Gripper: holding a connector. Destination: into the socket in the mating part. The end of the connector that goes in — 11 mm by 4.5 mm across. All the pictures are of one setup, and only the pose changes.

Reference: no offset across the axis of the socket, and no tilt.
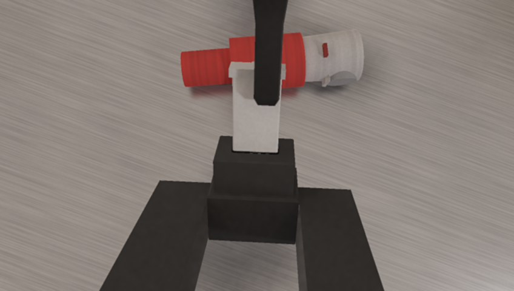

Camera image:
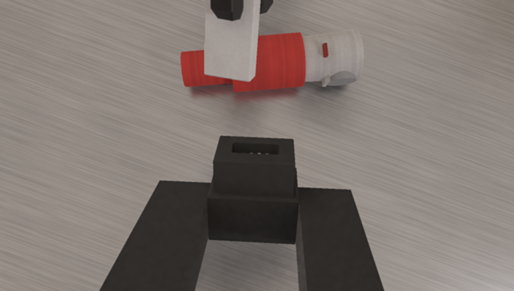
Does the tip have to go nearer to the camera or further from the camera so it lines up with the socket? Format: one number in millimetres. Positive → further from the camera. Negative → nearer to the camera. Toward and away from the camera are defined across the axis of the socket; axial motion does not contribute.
-1
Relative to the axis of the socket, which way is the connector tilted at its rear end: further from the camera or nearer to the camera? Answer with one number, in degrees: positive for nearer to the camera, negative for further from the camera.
0.1

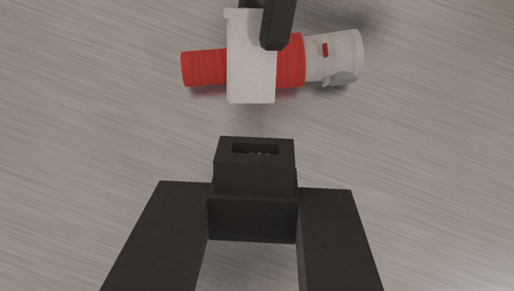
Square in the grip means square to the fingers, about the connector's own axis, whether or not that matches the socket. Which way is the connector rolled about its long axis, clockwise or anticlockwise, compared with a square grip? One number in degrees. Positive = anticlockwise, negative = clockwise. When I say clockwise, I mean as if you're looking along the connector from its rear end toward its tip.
-18.6
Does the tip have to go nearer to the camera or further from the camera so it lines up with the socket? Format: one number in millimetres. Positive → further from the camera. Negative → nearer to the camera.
-1
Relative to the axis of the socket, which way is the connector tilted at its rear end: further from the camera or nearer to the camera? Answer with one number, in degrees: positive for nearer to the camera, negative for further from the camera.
-8.4

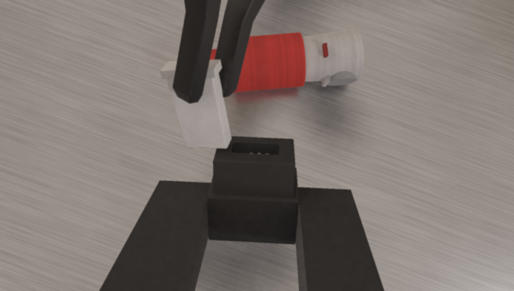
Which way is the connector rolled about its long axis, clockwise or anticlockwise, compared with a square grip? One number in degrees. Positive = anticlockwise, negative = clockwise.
23.8
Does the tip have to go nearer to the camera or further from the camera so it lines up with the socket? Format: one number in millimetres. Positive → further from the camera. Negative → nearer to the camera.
-1
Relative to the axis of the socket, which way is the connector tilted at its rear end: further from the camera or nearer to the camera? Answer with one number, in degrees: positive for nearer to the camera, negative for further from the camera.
5.7

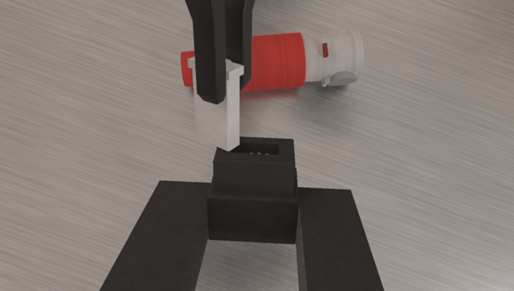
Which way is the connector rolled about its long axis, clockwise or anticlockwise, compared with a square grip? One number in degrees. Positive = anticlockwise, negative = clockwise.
-5.8
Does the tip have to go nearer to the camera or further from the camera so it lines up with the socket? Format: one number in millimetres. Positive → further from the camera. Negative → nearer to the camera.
-3
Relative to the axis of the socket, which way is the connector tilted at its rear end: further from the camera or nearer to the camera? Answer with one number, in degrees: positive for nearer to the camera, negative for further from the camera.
2.9

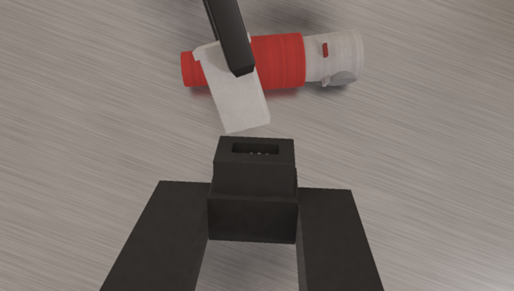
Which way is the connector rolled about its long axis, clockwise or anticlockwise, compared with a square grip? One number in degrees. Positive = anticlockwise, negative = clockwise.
-16.7
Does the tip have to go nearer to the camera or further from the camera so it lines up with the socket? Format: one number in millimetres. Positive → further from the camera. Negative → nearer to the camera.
0
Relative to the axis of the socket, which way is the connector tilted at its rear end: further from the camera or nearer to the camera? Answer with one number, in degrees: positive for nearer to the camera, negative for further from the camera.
-4.2

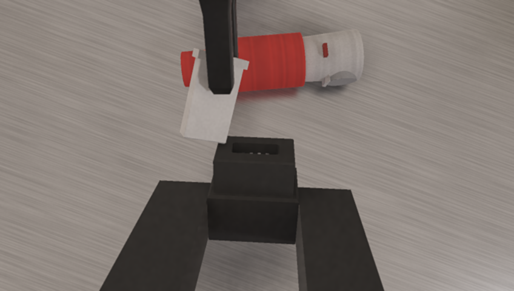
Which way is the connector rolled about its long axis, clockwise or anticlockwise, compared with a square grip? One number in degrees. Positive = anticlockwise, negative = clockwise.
22.0
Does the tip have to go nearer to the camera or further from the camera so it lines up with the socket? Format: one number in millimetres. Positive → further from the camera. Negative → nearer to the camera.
-2
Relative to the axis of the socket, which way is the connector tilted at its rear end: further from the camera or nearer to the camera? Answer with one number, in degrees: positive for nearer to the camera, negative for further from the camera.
-15.0

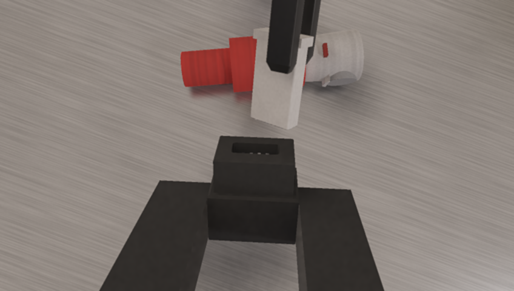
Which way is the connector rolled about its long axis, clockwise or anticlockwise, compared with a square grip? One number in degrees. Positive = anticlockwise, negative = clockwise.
-10.3
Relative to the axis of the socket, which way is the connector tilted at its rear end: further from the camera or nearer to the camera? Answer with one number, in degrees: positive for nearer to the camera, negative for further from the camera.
-4.2
